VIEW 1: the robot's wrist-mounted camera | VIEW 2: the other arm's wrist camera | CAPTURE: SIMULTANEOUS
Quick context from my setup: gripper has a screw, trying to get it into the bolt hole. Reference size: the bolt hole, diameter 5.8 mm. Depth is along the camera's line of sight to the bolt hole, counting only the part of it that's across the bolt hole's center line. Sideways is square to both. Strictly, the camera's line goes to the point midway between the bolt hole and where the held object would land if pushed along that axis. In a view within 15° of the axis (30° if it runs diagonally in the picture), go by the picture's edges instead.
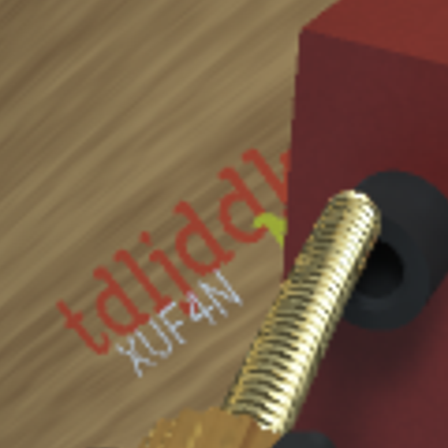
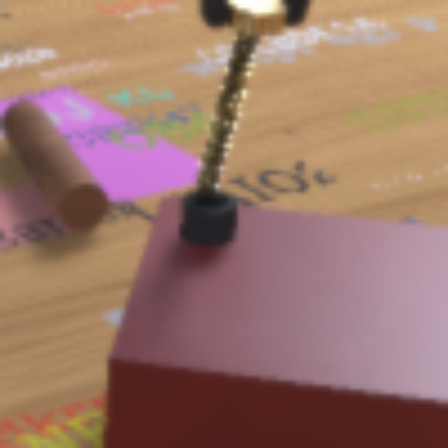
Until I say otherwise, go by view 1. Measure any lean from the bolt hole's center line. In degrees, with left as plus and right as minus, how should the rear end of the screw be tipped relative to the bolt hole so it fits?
+8°
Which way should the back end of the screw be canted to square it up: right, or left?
It should be canted left.
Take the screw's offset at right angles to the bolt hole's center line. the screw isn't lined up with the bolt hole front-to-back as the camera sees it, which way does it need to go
back, away from the camera
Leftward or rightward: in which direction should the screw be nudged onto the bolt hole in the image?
Rightward
